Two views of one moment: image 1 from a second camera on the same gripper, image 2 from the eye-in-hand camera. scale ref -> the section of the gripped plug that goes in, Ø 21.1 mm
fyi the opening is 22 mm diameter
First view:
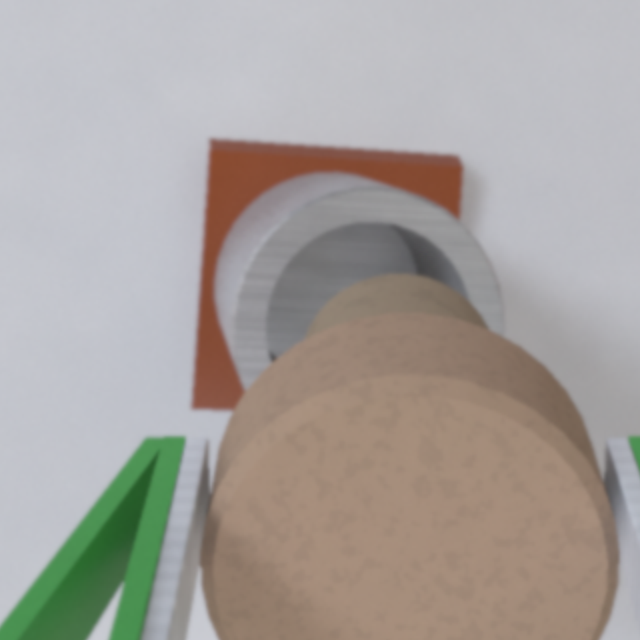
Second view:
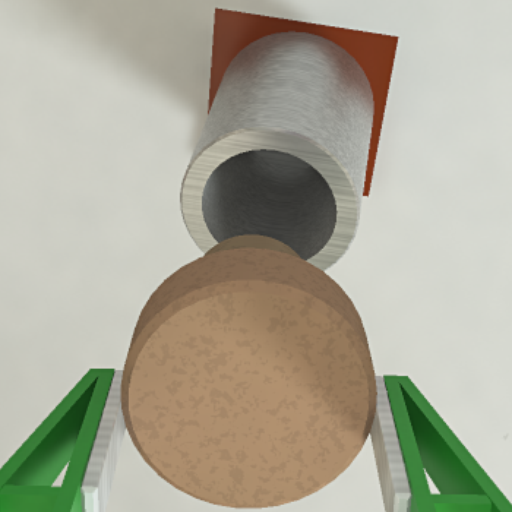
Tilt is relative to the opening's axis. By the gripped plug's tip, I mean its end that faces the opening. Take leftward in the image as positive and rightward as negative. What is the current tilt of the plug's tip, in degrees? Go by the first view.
-7.5°
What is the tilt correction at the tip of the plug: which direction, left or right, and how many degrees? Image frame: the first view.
Left, 7.5°
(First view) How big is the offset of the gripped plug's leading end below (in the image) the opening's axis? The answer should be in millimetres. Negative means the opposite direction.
0.4
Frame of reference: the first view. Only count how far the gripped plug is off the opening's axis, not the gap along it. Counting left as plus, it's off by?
0.7 mm
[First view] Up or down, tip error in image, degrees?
Up 15.2°
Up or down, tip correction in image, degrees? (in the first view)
Down 15.2°
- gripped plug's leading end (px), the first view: (398, 366)
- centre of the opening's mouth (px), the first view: (369, 325)
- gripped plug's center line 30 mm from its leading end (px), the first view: (408, 541)
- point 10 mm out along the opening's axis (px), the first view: (384, 339)
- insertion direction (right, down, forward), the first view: [-0.14, 0.02, 0.99]
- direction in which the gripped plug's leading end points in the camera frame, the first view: [0.00, -0.25, 0.97]
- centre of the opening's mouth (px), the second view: (268, 210)
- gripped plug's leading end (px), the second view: (251, 293)
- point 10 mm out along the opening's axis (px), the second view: (259, 245)
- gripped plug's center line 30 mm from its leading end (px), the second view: (249, 386)
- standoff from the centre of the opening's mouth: 23.2 mm
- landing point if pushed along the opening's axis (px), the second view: (273, 208)
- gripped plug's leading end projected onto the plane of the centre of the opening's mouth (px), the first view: (363, 330)
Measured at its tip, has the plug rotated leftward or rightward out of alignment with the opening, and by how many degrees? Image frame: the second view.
Leftward, 4.6°
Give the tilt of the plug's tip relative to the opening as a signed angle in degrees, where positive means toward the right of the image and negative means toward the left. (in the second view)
-4.6°
